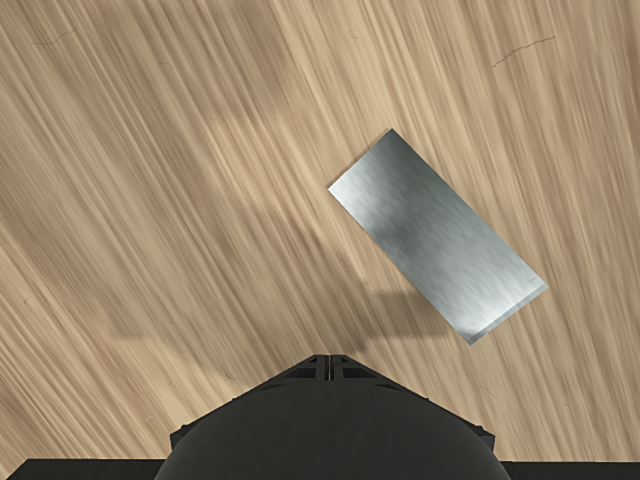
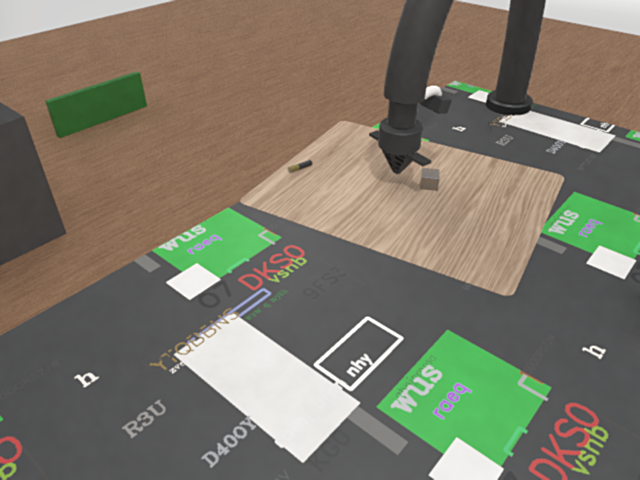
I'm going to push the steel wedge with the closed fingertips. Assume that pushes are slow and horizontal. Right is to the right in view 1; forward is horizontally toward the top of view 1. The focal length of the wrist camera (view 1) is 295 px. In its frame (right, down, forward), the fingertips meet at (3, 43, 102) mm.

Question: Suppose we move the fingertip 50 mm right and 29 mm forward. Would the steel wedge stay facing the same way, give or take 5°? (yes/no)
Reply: no
